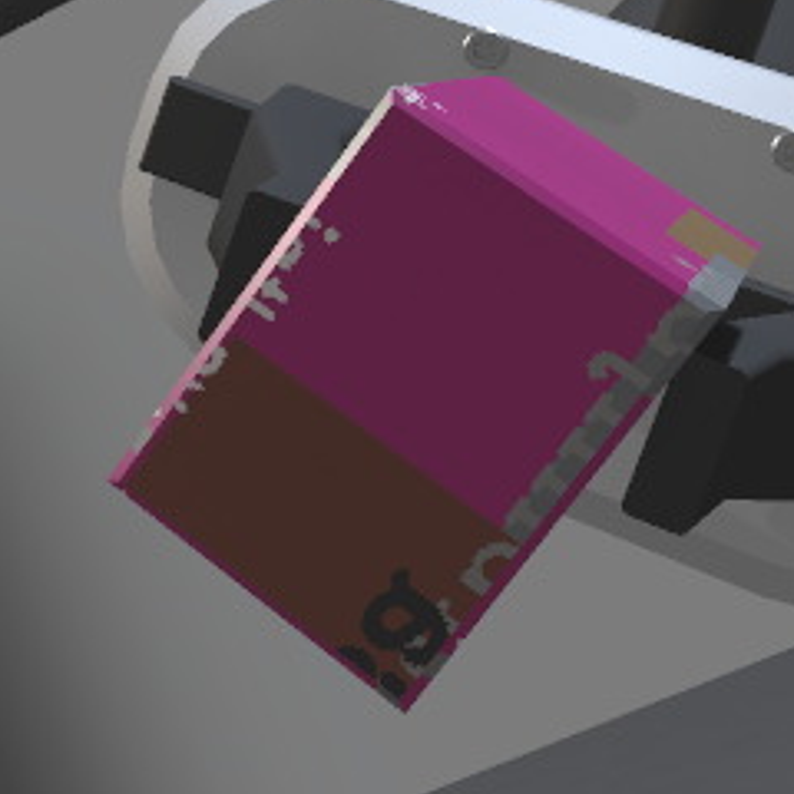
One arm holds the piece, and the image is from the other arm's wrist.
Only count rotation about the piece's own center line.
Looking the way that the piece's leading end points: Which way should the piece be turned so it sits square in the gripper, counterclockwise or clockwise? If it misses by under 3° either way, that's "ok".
clockwise
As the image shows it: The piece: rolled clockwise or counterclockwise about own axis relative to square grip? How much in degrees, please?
15° clockwise
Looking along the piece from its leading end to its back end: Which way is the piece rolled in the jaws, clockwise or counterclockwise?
clockwise
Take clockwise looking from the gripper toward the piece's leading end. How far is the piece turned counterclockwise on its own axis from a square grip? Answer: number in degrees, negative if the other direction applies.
15
